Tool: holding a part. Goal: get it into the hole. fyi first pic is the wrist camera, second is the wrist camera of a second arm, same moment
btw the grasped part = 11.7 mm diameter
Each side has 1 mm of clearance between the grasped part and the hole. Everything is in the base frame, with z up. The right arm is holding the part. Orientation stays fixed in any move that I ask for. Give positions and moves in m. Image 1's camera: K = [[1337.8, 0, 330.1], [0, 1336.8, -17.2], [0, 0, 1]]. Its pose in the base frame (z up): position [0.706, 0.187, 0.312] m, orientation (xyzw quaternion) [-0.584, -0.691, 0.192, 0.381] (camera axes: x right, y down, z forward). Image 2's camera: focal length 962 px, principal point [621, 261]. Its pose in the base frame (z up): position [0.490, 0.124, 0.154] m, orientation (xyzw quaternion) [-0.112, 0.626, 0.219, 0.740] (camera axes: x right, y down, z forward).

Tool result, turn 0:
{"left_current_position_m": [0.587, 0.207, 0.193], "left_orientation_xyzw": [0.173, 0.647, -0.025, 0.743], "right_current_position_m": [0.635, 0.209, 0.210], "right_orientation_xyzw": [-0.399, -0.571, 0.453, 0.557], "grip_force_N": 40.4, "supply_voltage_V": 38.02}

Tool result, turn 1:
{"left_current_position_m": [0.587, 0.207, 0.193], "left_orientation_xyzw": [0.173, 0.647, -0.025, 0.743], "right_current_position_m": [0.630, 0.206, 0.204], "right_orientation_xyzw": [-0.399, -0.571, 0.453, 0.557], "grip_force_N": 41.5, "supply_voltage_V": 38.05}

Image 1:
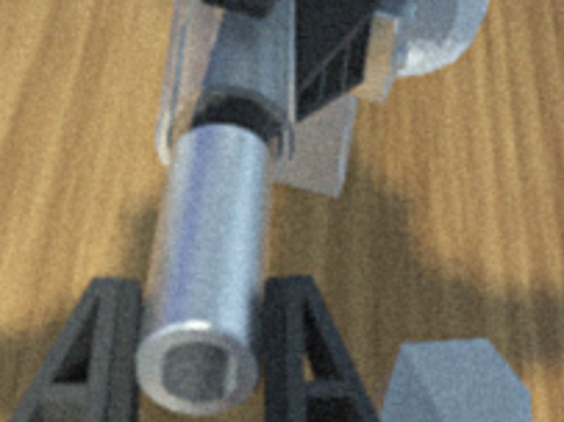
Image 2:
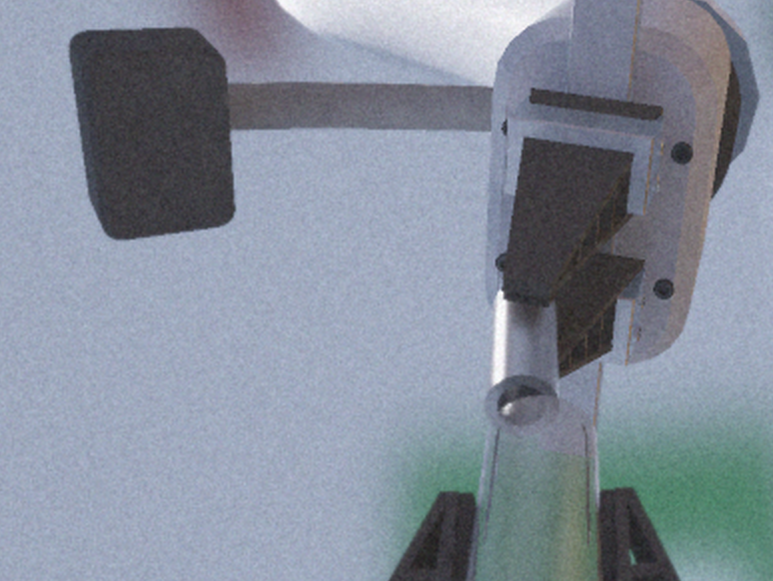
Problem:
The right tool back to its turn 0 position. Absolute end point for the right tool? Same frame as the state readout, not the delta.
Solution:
[0.635, 0.209, 0.210]

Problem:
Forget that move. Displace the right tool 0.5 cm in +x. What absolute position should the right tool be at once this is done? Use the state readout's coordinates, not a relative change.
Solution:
[0.635, 0.206, 0.204]

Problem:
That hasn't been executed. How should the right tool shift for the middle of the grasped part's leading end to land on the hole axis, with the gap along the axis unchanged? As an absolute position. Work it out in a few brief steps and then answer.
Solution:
Now at [0.630, 0.206, 0.204]
Move by [0.001, 0.001, -0.003]
x: 0.630 + 0.001 = 0.631
y: 0.206 + 0.001 = 0.207
z: 0.204 - 0.003 = 0.201
=> [0.631, 0.207, 0.201]
